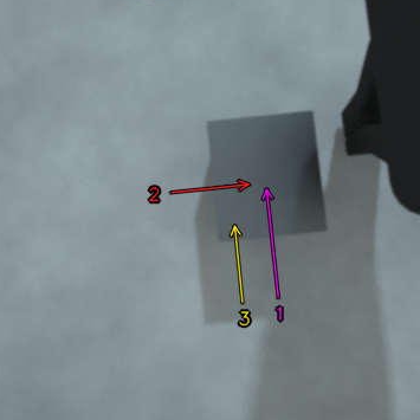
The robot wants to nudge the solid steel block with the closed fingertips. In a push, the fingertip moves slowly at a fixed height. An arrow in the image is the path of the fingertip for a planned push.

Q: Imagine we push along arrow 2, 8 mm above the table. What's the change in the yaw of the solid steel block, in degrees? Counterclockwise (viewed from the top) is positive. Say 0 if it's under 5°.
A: 0
